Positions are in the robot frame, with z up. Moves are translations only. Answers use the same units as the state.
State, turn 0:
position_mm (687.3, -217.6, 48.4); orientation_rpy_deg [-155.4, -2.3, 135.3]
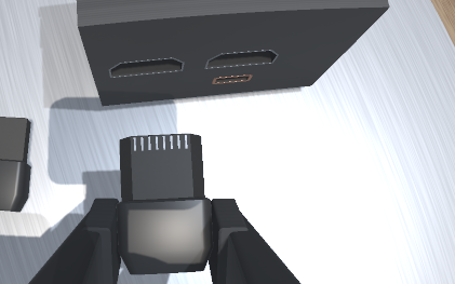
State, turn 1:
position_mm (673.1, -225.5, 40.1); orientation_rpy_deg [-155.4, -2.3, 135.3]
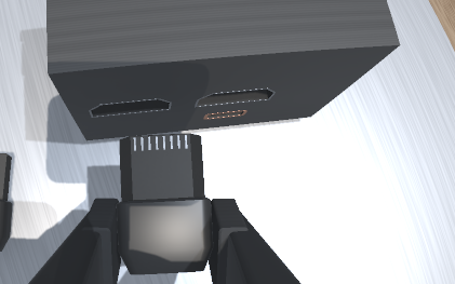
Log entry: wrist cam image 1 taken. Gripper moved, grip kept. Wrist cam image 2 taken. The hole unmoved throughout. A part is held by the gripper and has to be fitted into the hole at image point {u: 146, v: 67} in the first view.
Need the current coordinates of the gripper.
(673.1, -225.5, 40.1)
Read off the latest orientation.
[-155.4, -2.3, 135.3]
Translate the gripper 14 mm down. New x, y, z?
(673.1, -225.5, 26.1)
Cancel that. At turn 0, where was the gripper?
(687.3, -217.6, 48.4)
